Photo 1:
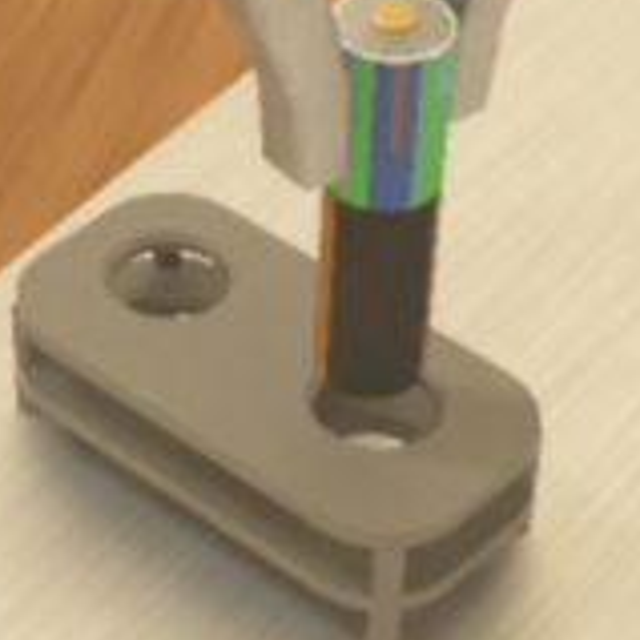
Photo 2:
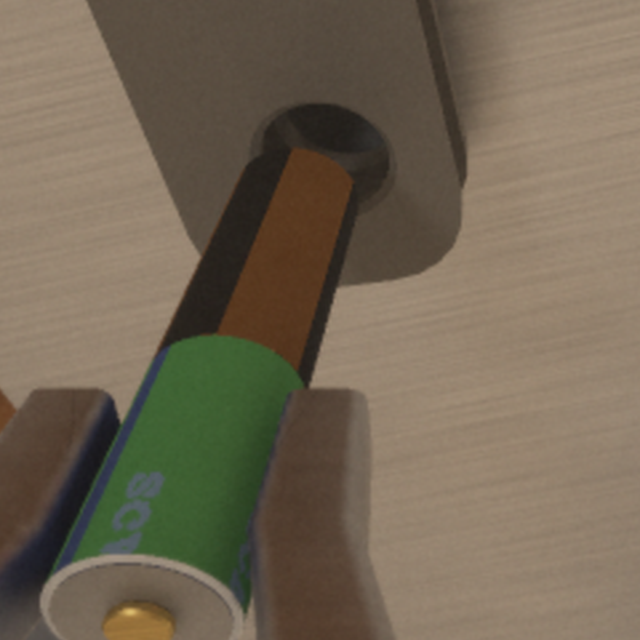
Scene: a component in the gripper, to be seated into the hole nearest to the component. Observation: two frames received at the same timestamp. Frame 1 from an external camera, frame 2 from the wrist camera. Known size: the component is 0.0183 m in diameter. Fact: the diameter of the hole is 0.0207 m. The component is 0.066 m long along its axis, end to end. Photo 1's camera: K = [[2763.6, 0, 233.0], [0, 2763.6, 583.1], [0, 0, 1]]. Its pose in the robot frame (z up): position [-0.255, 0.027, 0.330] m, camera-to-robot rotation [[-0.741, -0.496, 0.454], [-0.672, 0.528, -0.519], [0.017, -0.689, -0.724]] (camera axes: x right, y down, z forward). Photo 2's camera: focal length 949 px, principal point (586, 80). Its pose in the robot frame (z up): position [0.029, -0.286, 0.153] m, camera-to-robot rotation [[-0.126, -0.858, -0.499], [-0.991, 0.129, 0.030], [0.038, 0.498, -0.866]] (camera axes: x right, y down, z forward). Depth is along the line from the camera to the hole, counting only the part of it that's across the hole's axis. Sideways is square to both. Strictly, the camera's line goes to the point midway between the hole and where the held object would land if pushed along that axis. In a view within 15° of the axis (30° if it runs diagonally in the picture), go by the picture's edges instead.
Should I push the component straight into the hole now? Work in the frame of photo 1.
Not yet. Shift the component 1.4 mm right and 1.3 mm farther from the camera. Then push it straight in.
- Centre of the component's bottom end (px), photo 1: (369, 362)
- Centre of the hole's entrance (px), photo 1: (376, 398)
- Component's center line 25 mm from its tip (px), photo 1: (378, 240)
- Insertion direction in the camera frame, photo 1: [-0.02, 0.69, 0.72]
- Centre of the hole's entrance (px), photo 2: (323, 162)
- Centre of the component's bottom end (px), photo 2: (298, 196)
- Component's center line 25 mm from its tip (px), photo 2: (255, 313)
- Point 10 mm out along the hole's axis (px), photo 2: (310, 200)
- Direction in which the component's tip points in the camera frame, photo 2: [-0.04, -0.50, 0.87]
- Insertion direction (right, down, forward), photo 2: [-0.04, -0.50, 0.87]
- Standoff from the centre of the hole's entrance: 9.0 mm
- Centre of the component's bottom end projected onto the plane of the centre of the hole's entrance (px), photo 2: (311, 162)
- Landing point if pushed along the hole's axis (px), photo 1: (366, 403)
